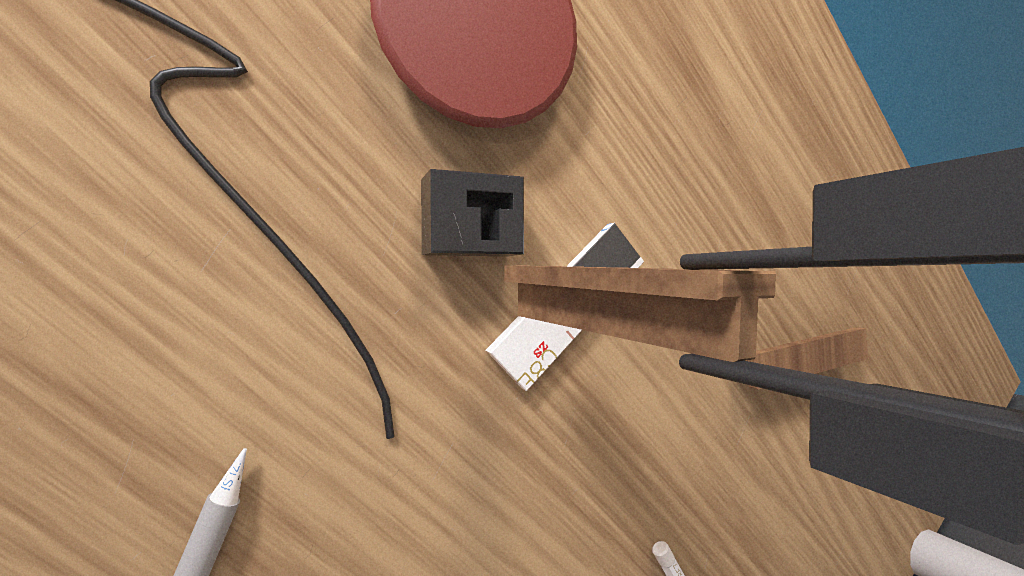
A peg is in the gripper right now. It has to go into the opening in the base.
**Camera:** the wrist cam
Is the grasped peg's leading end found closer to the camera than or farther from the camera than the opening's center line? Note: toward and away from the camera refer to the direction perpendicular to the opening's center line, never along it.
Farther

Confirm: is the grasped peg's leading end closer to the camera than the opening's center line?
No

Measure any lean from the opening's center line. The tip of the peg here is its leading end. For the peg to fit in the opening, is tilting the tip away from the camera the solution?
Yes

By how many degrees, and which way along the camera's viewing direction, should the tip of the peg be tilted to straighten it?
8° away from the camera

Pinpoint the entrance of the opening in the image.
[490, 215]

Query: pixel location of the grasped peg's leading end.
[525, 290]

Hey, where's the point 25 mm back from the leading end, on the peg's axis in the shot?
[556, 294]

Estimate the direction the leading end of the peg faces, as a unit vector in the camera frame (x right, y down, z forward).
[-0.49, -0.05, 0.87]

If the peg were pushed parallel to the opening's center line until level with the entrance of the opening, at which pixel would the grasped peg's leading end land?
[509, 289]
